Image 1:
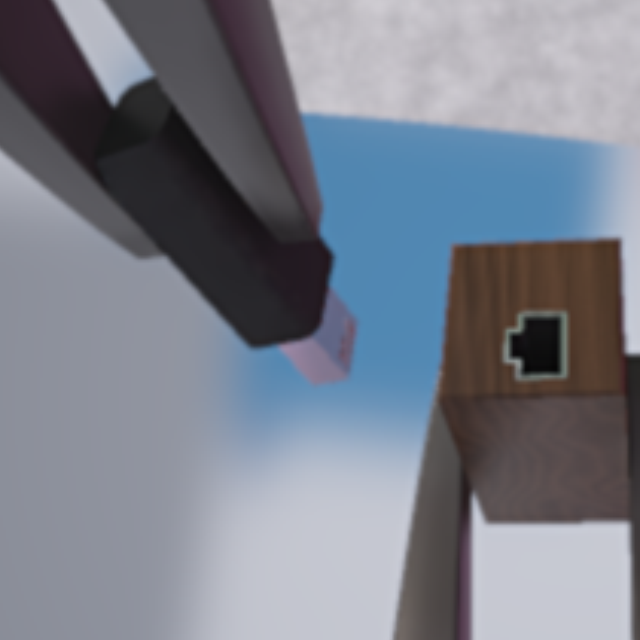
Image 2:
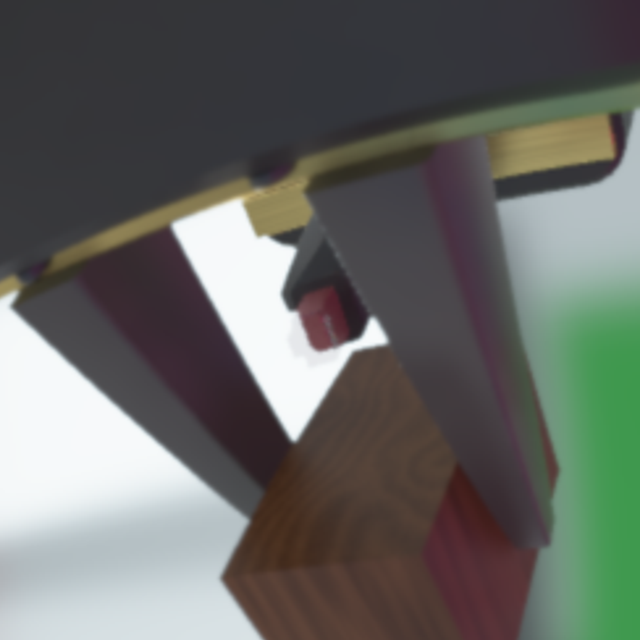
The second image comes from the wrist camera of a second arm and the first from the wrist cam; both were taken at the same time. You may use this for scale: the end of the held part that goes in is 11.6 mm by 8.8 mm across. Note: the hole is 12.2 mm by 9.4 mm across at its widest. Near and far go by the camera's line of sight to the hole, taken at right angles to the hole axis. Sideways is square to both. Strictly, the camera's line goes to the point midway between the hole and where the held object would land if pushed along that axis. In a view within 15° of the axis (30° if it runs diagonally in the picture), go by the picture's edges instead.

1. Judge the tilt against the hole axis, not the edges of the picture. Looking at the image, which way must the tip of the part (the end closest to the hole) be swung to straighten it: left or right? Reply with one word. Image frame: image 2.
left
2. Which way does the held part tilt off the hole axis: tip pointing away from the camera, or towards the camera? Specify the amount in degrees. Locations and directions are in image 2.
Towards, 12°
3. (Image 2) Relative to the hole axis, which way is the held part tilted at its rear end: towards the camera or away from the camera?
Away
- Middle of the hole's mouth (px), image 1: x=541, y=345
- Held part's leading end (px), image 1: x=336, y=353
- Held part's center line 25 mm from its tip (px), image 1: x=259, y=261
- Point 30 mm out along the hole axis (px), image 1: x=523, y=239
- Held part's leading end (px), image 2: x=313, y=341
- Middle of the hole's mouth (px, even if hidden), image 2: x=457, y=376
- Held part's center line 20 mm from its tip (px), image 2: x=332, y=304
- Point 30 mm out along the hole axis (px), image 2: x=495, y=300
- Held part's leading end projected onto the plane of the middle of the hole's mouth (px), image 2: x=291, y=372
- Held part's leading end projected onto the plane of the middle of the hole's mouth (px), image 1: x=353, y=387
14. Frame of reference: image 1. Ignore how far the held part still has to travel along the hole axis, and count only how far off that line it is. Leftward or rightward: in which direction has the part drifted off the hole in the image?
Leftward
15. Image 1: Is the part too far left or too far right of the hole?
left
